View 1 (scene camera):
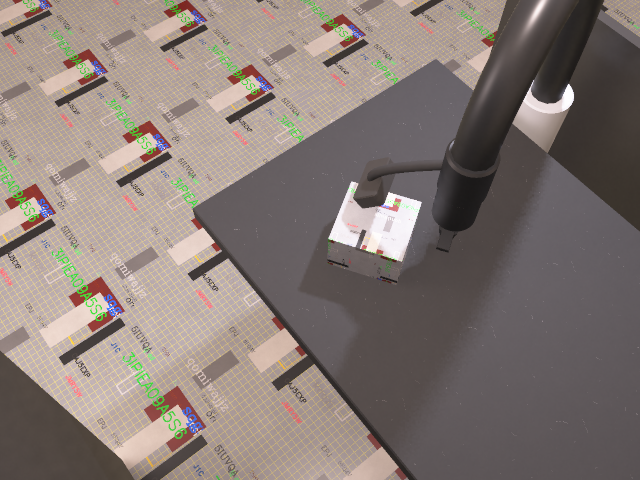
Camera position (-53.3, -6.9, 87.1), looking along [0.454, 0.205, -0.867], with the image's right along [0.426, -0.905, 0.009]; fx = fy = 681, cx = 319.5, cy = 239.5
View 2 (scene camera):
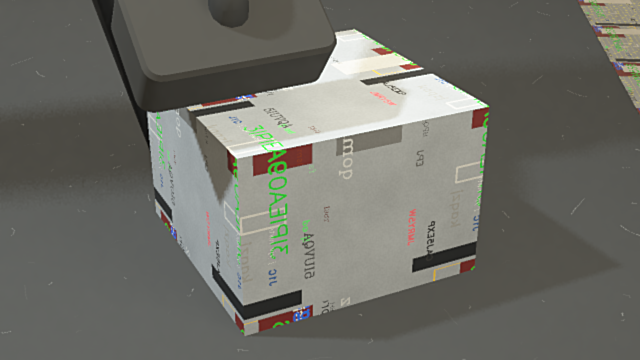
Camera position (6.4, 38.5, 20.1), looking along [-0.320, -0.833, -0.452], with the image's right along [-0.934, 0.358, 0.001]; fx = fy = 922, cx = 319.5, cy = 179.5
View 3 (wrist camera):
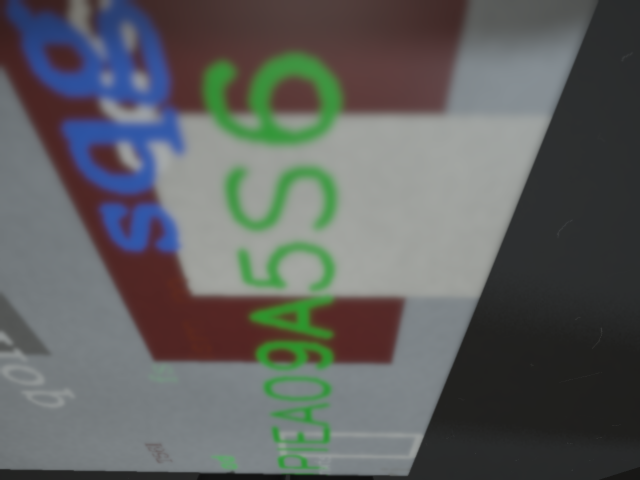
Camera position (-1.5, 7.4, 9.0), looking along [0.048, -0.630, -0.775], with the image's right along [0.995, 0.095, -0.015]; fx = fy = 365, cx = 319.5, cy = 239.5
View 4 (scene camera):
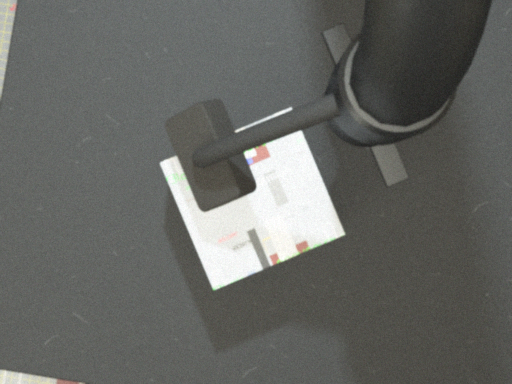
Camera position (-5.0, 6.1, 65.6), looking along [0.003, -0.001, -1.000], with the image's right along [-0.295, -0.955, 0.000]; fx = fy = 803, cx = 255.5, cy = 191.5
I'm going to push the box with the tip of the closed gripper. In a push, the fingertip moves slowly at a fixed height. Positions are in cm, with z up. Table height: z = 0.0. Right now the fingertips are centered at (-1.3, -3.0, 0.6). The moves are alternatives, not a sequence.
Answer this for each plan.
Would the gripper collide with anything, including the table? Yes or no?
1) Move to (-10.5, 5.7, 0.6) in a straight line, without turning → Yes
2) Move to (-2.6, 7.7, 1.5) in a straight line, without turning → Yes
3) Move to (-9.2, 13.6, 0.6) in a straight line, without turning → Yes
